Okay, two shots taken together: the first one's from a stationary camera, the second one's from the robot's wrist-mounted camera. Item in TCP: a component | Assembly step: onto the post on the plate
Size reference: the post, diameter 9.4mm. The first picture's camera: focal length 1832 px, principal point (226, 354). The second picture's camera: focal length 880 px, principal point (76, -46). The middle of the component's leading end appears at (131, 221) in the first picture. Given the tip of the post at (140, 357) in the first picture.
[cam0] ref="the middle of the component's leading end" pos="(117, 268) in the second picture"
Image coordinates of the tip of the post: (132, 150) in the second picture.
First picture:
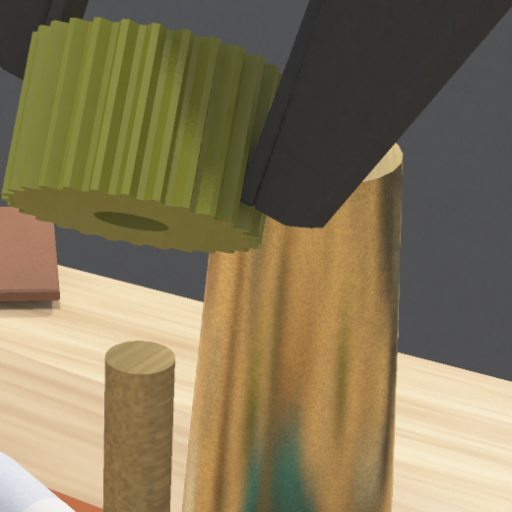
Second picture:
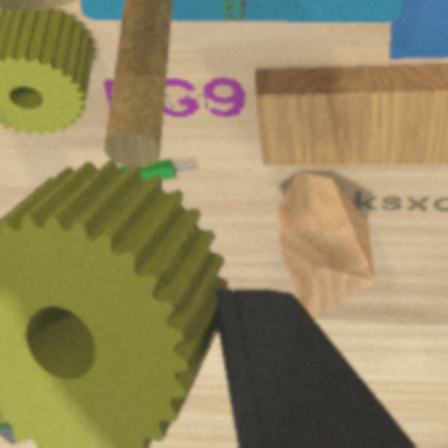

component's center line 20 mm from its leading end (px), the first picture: (158, 71)
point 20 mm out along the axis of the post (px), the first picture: (143, 220)
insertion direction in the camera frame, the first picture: [-0.04, 0.88, 0.47]
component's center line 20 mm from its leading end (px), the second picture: (64, 337)
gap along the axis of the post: 20.3 mm
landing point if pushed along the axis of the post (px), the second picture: (129, 157)
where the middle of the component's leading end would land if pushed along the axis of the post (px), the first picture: (128, 361)
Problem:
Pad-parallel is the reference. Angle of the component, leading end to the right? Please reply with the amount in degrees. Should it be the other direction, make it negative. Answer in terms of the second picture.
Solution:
22
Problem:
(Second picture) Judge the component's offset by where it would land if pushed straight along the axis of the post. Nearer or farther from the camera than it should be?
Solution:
farther
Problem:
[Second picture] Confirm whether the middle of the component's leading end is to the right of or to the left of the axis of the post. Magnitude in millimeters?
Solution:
left, 0.3 mm
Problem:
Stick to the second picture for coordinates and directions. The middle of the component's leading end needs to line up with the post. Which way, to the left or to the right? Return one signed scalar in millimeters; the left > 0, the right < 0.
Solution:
-0.3
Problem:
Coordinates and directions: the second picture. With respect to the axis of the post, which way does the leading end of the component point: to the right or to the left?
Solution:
right
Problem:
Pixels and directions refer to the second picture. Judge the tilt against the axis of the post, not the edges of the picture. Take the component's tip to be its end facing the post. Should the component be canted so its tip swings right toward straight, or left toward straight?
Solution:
Left
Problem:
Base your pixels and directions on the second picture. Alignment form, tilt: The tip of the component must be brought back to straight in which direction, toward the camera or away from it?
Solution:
The tip must be brought back 32° toward the camera.
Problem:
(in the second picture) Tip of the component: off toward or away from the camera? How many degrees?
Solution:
Away, 32°
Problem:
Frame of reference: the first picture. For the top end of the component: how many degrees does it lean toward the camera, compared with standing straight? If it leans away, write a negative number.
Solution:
-35°
